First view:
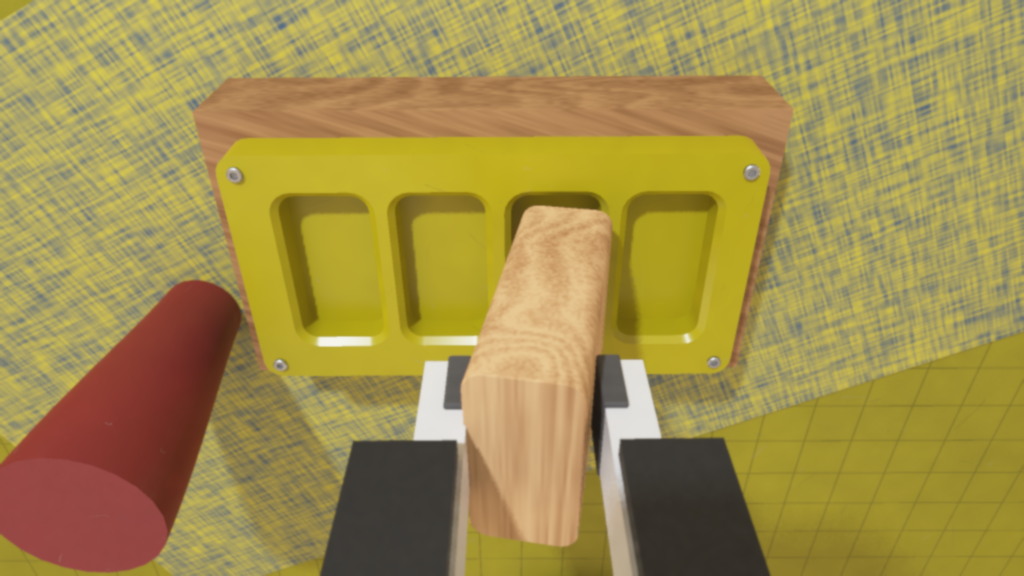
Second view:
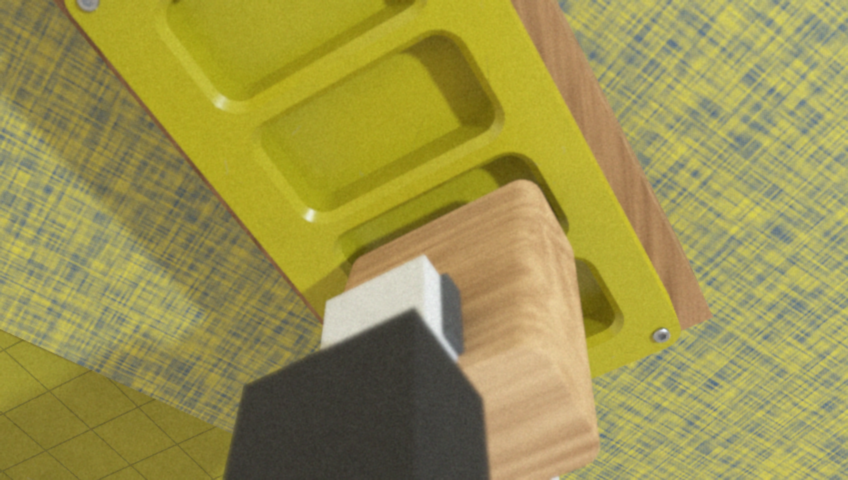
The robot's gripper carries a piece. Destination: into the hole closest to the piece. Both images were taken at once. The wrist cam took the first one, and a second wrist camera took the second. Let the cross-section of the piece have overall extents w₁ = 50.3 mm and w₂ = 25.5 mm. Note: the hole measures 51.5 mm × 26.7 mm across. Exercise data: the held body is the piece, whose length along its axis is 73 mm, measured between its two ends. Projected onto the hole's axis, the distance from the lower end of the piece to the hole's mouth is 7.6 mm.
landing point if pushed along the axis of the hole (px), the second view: (459, 245)
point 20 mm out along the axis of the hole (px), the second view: (452, 289)
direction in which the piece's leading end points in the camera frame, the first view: [0.18, -0.56, 0.81]
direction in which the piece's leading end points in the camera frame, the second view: [0.09, -0.42, 0.90]
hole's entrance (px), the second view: (449, 240)
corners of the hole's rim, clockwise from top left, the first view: (510, 198), (603, 197), (593, 339), (511, 339)
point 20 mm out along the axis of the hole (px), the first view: (558, 311)
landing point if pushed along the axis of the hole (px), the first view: (563, 269)
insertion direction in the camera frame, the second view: [-0.01, -0.56, 0.83]
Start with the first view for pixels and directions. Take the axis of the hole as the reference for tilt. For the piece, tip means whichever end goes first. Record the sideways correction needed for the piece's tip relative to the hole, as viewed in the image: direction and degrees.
Left, 11°
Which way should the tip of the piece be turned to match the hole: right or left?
Left
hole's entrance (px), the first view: (554, 273)
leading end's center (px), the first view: (564, 283)
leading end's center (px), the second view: (461, 263)
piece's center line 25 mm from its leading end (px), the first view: (553, 333)
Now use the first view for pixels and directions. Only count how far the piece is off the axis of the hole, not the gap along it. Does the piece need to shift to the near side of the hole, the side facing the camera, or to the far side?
far
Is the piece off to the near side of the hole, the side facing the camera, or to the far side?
near
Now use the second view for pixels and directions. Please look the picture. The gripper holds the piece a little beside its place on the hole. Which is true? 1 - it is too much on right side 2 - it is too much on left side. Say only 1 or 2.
1
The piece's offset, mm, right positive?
2.3 mm
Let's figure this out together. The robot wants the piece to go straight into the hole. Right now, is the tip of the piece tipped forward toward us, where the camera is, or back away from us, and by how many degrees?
Back away from us, 9 degrees.
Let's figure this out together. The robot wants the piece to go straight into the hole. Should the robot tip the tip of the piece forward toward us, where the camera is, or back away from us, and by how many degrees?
Forward toward us, 9 degrees.
